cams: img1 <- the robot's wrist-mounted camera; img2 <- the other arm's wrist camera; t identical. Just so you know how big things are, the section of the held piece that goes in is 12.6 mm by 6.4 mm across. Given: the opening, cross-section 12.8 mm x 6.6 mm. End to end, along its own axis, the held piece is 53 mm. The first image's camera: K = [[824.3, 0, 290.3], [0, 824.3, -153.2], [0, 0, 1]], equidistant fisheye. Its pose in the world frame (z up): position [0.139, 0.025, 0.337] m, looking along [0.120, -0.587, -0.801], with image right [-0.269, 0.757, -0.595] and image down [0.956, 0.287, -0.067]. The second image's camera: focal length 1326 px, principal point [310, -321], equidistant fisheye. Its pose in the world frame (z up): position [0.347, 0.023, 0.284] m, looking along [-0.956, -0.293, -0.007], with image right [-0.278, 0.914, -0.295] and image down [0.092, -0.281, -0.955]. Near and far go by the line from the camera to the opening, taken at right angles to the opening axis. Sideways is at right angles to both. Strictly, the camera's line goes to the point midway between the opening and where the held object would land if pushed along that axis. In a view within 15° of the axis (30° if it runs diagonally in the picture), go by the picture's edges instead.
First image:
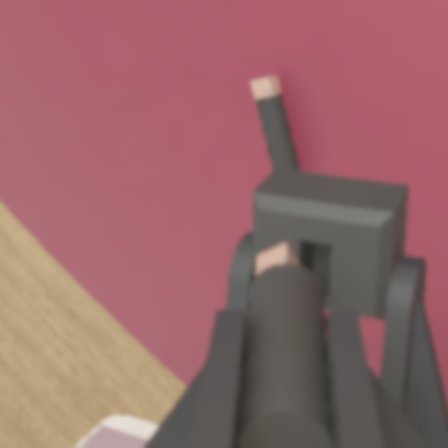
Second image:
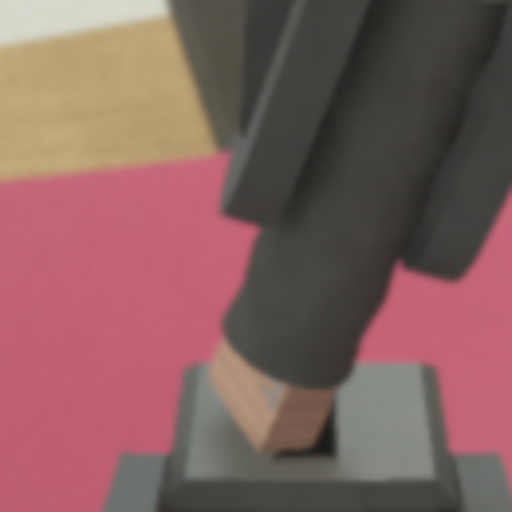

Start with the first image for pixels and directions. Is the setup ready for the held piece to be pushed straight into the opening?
No. Tilt the held piece's rear end 17° left and 10° away from the camera, pivoting on its tip. Roll it 30° clockwise, as seen from its rear end. Shift the held piece 4.4 mm right and 2.6 mm toward the camera. Then slide it straight in.

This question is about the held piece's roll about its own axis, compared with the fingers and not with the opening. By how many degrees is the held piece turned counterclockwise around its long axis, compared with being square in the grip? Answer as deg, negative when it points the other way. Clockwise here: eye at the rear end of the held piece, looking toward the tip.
30
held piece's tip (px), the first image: [287, 270]
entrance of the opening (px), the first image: [314, 269]
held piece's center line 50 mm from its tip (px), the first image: [286, 432]
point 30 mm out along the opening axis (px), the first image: [259, 349]
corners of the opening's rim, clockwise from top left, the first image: [299, 239], [331, 244], [329, 297], [298, 292]
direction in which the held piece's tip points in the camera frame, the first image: [0.00, -0.02, 1.00]
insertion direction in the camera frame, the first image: [0.33, -0.02, 0.94]
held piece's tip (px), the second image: [257, 412]
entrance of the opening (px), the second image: [306, 426]
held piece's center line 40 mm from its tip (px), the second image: [394, 91]
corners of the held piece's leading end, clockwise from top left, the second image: [208, 378], [256, 376], [307, 447], [257, 451]
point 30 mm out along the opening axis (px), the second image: [305, 182]
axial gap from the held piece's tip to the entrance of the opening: 2.0 mm
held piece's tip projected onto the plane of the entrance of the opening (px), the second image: [257, 427]
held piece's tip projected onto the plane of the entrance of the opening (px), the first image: [290, 266]
